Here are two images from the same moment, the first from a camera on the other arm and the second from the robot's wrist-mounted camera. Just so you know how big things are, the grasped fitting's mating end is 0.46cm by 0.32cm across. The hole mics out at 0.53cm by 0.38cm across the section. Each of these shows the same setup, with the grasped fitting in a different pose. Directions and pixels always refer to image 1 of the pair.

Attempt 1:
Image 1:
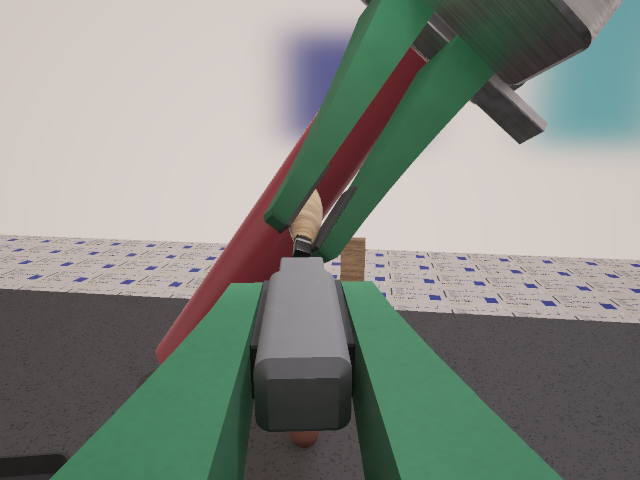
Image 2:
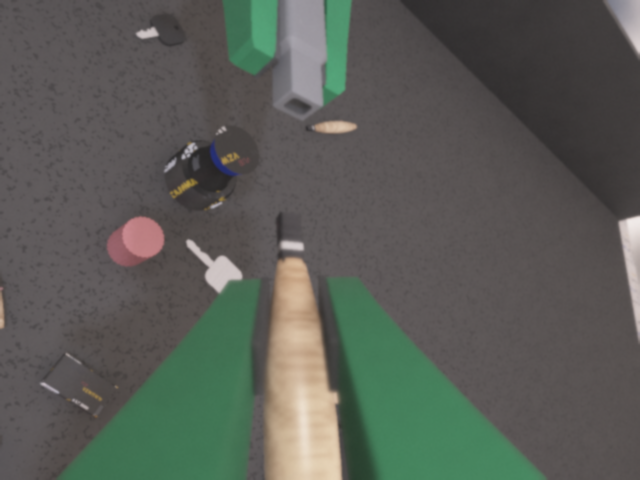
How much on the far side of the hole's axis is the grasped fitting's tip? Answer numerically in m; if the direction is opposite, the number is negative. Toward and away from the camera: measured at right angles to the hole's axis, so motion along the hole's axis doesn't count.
0.0042
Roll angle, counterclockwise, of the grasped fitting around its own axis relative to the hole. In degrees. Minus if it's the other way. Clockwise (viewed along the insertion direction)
19
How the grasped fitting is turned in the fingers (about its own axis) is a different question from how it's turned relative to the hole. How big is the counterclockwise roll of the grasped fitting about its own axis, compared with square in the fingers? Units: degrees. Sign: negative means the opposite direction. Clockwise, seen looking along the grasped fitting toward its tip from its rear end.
-20
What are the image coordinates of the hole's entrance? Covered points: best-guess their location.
(302, 273)
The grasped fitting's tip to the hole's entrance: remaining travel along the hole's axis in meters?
0.0243 m

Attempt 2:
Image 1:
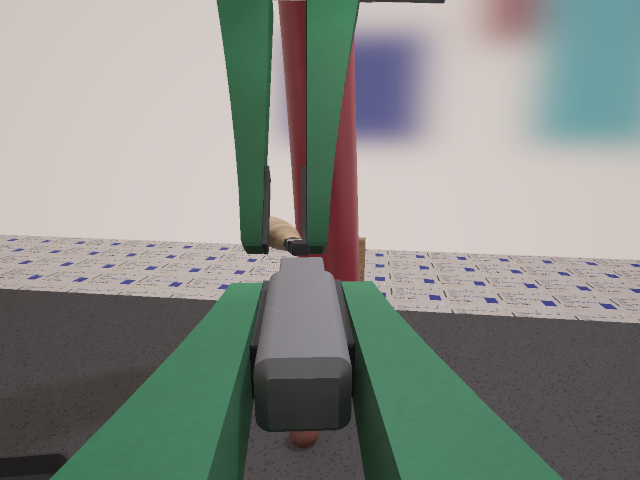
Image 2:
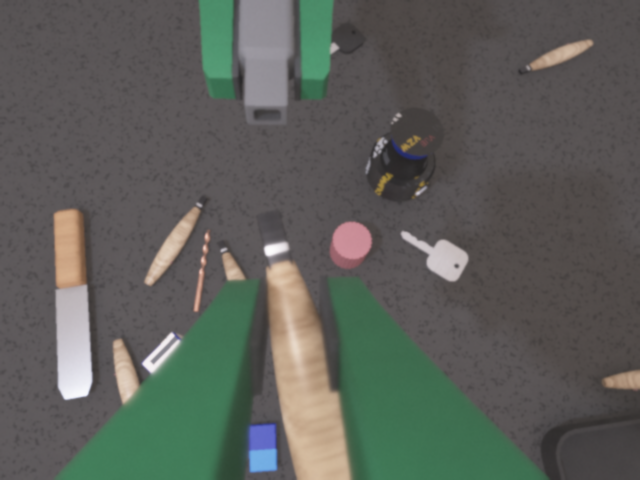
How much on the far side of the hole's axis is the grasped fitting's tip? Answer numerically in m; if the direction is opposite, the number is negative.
0.0015
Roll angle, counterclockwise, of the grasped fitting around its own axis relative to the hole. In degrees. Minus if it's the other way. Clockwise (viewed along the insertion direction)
1
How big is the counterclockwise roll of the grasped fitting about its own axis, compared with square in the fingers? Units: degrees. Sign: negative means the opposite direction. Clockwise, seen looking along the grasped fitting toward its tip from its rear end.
-1
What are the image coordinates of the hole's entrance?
(302, 273)
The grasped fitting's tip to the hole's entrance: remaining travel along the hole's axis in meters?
0.0215 m

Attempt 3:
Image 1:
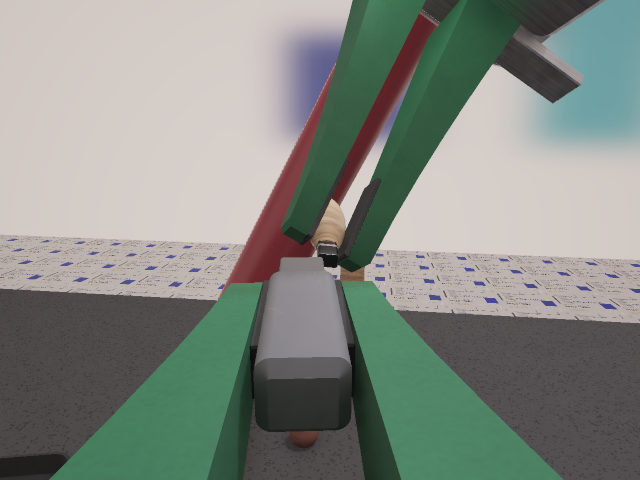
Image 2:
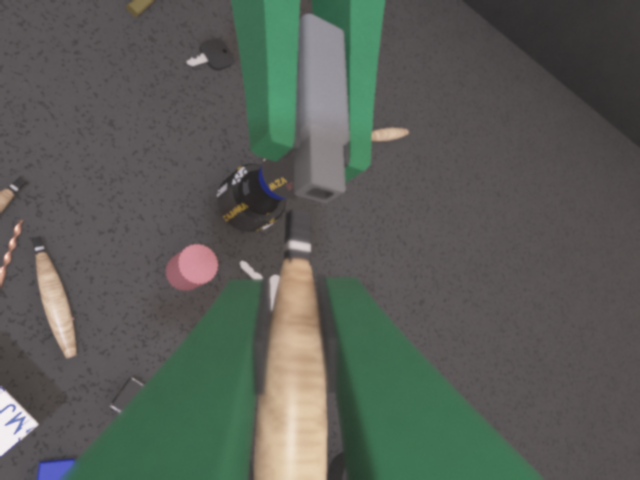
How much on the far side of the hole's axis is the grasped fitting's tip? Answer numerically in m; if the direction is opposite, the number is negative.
-0.0001
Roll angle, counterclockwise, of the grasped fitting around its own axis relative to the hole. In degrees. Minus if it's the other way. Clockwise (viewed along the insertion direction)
6
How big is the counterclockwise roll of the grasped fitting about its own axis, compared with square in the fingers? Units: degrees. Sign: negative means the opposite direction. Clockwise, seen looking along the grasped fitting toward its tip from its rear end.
-26
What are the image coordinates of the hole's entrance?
(302, 273)
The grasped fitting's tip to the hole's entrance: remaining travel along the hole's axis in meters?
0.0061 m

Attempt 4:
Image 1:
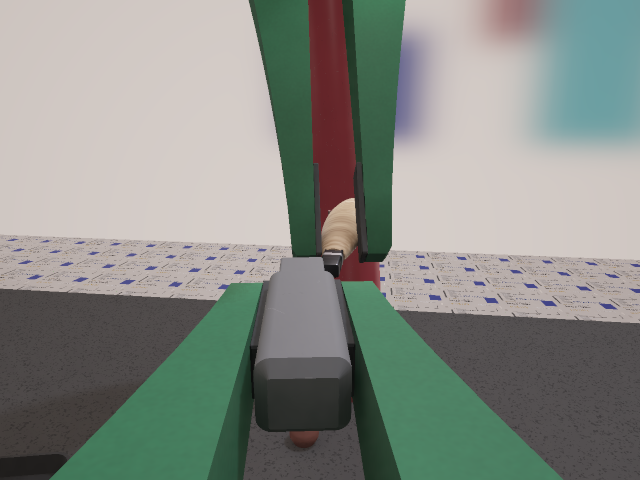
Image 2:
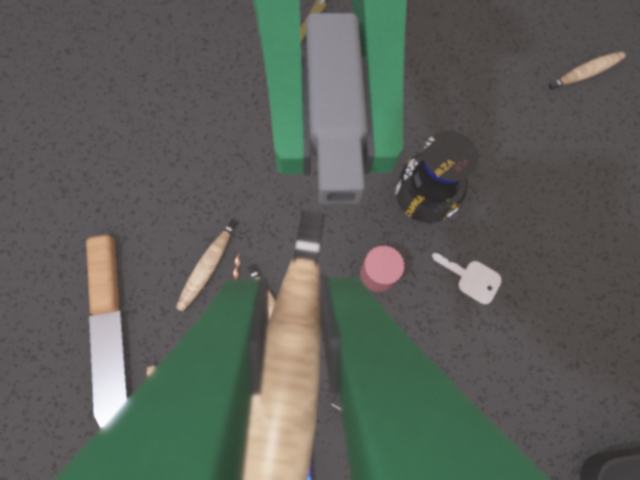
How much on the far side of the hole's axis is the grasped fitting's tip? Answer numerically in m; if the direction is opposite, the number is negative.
0.0013
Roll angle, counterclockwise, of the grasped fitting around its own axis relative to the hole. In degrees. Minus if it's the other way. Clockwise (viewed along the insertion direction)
-1
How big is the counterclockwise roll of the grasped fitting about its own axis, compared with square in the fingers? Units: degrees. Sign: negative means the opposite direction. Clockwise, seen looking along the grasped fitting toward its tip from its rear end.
0
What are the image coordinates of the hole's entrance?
(302, 273)
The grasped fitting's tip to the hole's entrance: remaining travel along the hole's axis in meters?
0.0034 m
